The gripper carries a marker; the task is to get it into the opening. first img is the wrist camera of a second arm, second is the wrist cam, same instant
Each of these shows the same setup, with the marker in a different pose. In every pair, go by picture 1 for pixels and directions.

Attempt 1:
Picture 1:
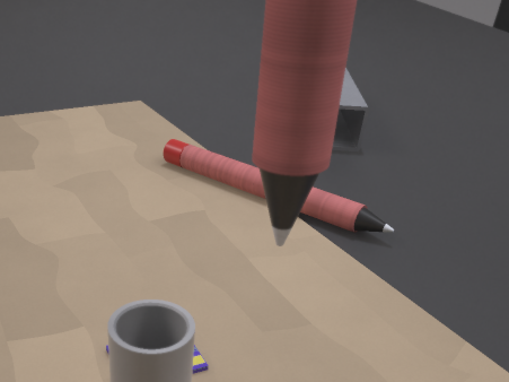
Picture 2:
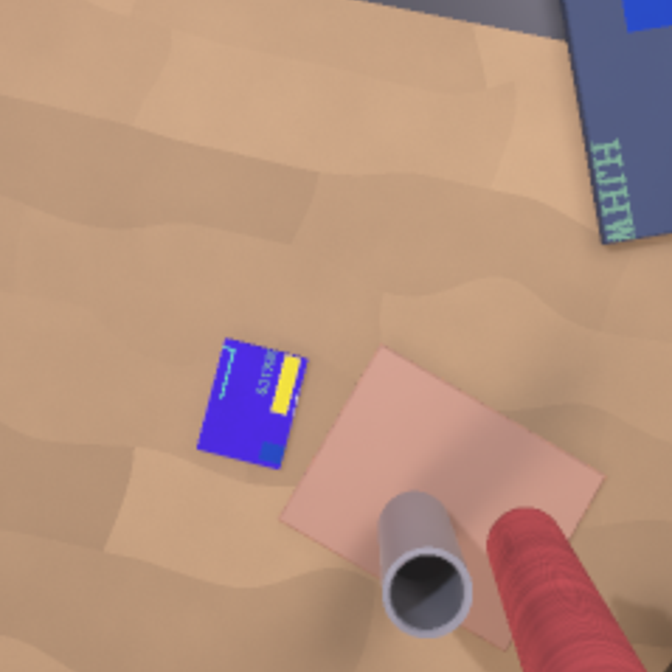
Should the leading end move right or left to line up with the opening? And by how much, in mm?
26.7 mm left
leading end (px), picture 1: (279, 244)
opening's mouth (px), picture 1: (151, 324)

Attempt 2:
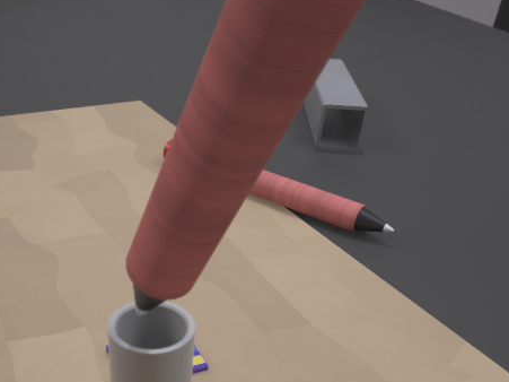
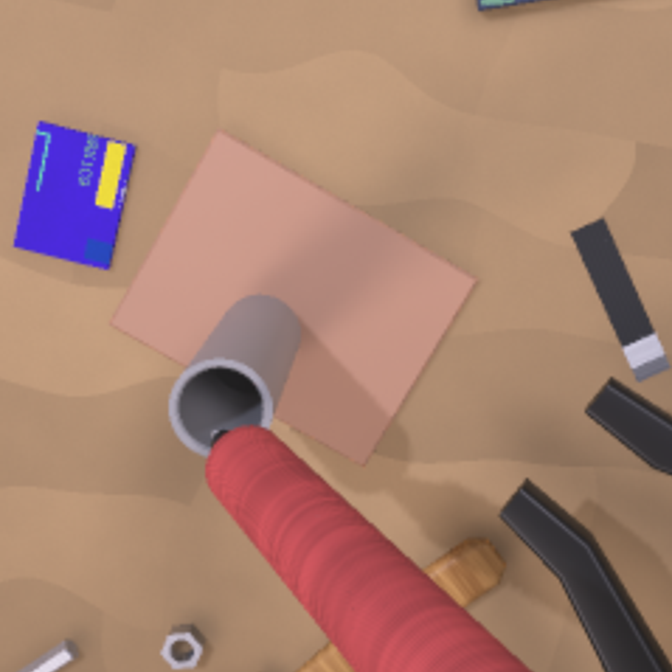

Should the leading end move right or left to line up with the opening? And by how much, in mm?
2.8 mm right
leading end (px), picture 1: (139, 312)
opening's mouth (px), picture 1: (151, 324)

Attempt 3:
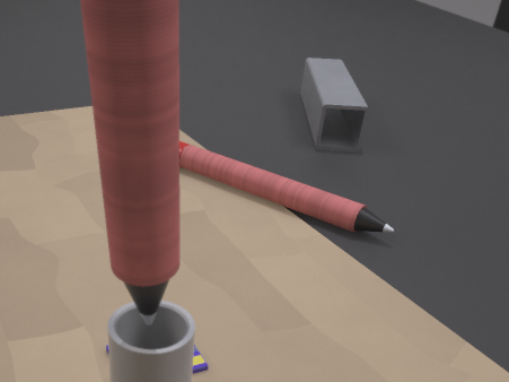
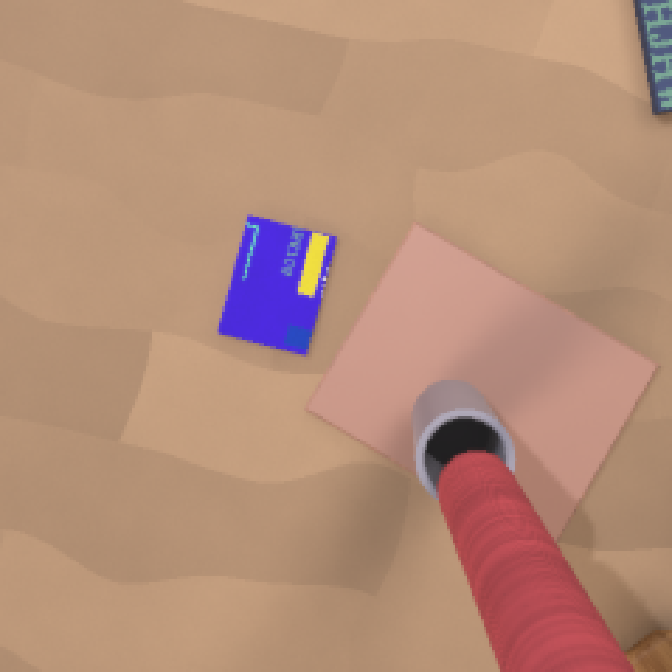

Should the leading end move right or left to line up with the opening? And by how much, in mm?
0.6 mm right
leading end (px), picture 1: (148, 322)
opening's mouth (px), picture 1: (151, 324)

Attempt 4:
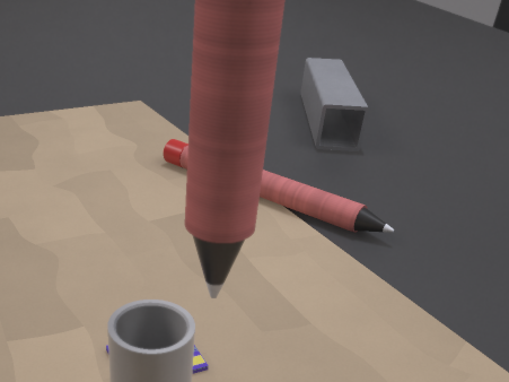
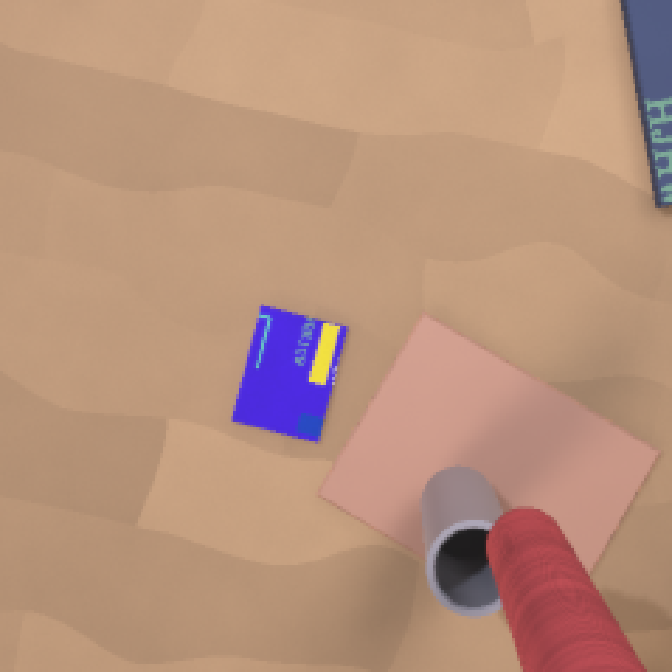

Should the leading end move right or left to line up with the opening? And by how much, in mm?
13.9 mm left
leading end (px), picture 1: (213, 296)
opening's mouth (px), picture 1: (151, 324)

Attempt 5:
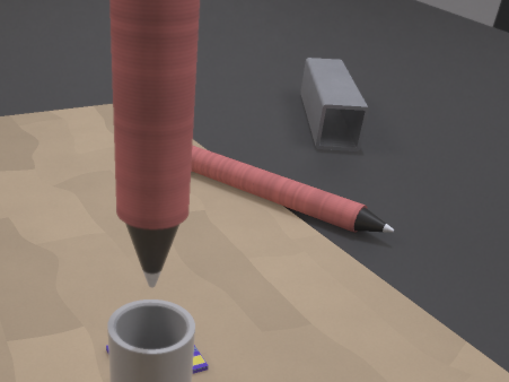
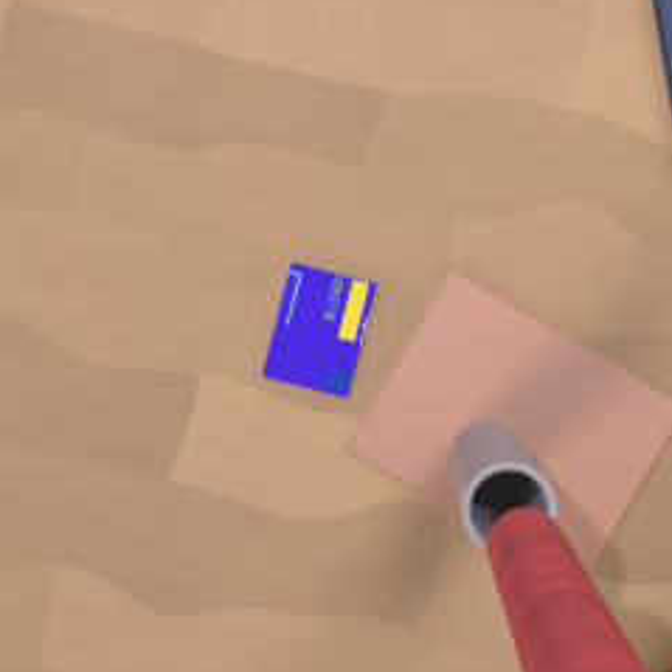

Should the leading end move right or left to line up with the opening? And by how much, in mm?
0.0 mm
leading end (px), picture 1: (152, 285)
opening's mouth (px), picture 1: (151, 324)

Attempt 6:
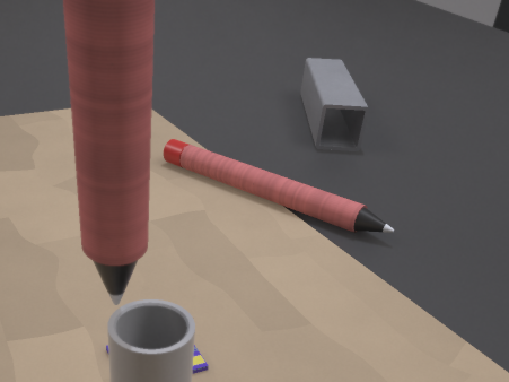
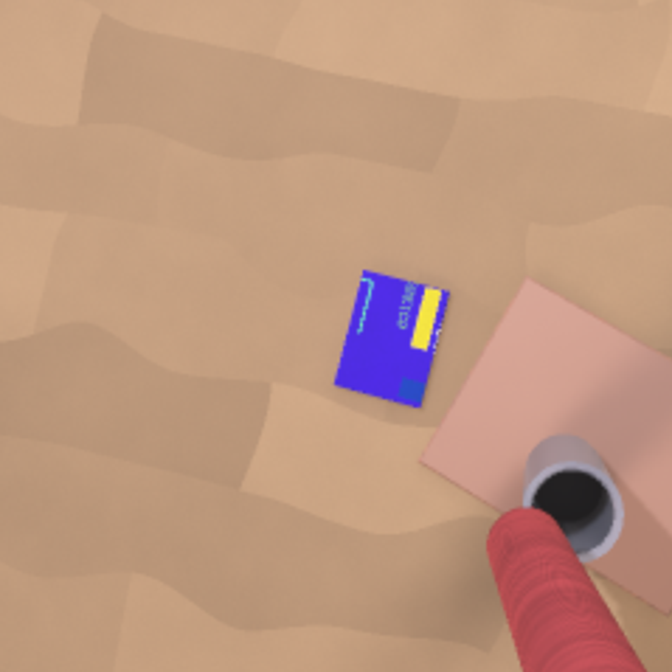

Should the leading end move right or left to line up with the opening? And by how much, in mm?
8.3 mm right
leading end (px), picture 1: (116, 302)
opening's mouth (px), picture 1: (151, 324)
